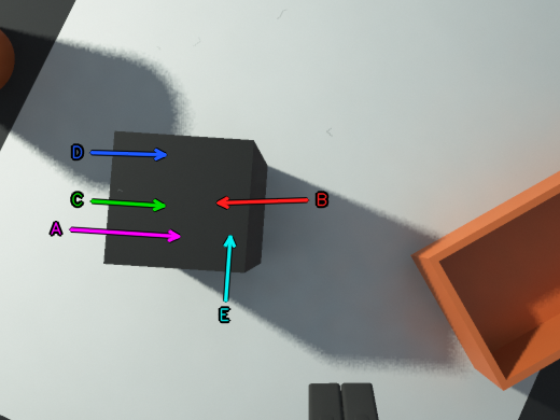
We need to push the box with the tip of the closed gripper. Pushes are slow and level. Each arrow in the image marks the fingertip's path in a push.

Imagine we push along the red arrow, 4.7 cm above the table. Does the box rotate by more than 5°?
No
